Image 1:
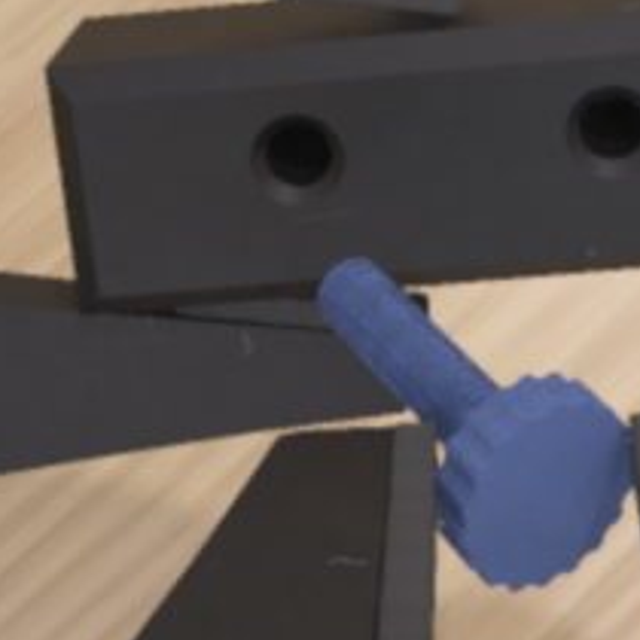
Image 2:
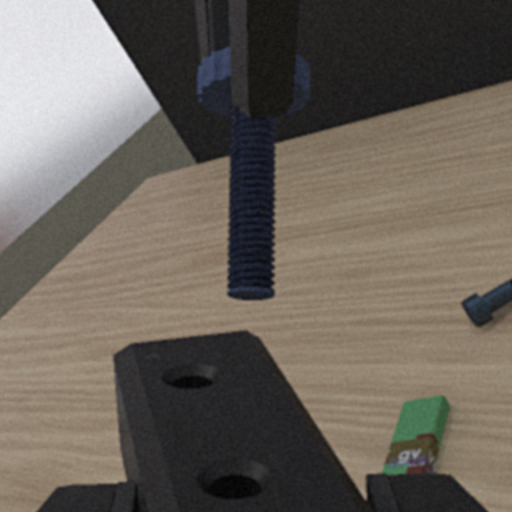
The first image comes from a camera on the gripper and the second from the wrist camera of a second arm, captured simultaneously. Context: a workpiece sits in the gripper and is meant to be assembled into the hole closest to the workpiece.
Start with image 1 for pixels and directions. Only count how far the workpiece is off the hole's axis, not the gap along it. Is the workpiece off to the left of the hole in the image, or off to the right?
It's off to the right.

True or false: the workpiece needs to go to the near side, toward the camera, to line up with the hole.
True

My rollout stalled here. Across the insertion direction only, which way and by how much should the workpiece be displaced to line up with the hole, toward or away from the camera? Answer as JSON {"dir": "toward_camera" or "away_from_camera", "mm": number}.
{"dir": "toward_camera", "mm": 1.8}

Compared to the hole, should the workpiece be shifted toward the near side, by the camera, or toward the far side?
Toward the near side, 1.8 mm.

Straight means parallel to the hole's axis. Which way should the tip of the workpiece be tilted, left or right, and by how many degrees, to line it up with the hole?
Right, 32 degrees
